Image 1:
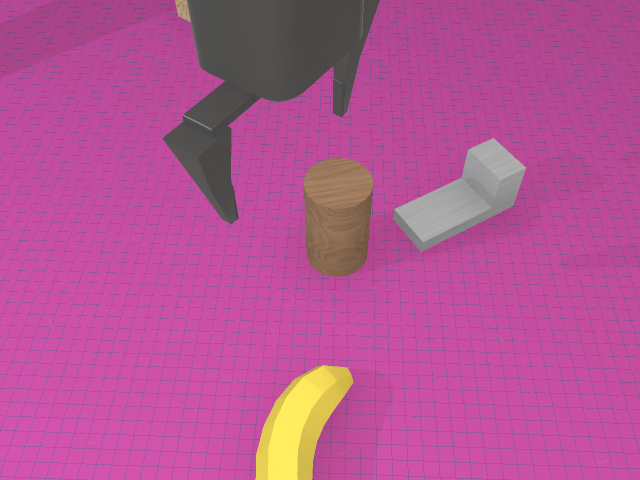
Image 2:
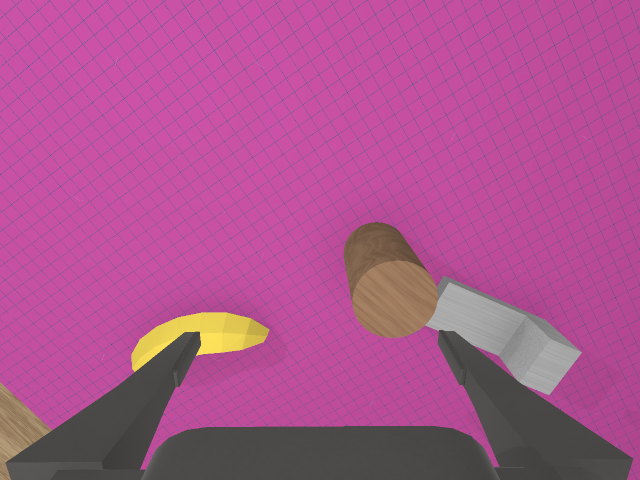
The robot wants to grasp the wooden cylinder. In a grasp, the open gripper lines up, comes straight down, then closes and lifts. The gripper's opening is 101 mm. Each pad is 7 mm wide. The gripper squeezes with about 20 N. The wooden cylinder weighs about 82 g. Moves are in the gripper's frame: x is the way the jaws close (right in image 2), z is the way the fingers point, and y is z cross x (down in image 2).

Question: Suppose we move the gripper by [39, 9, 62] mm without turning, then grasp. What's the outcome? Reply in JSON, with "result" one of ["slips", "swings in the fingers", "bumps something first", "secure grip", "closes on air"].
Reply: {"result": "secure grip"}

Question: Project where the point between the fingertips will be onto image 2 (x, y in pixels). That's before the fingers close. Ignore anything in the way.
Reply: [386, 291]

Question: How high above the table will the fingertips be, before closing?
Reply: 65 mm
